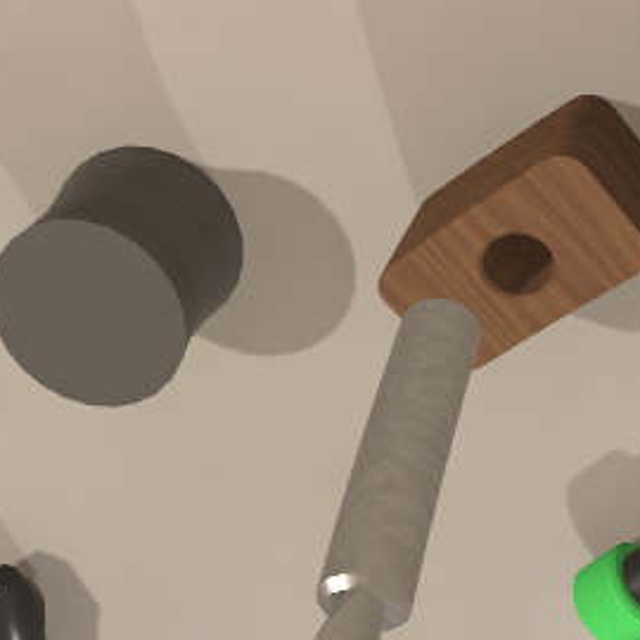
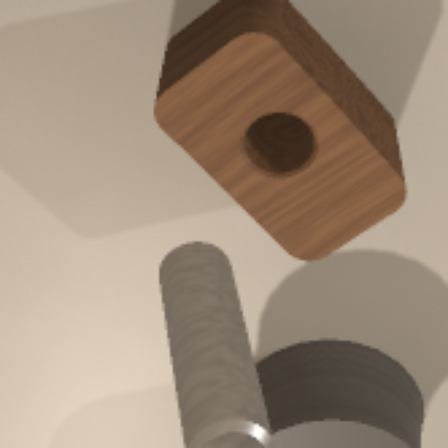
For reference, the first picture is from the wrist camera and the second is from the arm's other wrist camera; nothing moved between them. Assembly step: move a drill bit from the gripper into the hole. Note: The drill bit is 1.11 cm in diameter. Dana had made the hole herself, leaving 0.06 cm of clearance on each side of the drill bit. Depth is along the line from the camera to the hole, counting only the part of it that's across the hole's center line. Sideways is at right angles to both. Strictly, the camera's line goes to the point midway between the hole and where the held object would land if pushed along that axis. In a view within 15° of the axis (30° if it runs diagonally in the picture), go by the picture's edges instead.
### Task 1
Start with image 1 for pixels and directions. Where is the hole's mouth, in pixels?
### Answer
(517, 266)
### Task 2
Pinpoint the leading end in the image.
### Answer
(443, 323)
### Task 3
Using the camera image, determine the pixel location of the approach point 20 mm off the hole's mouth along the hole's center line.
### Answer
(492, 331)
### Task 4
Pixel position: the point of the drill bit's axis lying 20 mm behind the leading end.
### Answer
(410, 430)
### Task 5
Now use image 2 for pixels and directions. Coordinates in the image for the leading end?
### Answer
(194, 269)
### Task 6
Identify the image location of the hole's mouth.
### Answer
(279, 144)
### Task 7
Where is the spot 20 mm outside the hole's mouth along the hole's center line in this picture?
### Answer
(279, 198)
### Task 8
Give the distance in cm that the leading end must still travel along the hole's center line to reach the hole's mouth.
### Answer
3.77 cm
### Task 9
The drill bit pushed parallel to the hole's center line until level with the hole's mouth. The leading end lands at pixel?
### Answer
(205, 159)
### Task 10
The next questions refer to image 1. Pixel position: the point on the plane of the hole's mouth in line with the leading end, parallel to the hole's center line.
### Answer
(501, 199)
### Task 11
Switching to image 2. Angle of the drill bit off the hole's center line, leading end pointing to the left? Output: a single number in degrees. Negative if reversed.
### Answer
8
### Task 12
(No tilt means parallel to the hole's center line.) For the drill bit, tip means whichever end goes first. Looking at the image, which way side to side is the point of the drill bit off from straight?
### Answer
Left
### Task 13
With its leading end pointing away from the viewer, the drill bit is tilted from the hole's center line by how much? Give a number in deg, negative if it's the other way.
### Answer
2
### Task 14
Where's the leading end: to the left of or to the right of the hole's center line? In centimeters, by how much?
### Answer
1.26 cm left
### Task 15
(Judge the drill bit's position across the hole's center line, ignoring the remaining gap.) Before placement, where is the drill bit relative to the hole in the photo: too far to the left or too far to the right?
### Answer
It's too far to the left.
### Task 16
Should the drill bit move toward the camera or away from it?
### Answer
toward
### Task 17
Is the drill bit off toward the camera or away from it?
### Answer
away
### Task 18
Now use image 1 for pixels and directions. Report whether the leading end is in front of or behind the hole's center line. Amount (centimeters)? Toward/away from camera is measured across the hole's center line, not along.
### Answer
1.10 cm in front
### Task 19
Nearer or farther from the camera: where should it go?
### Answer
farther
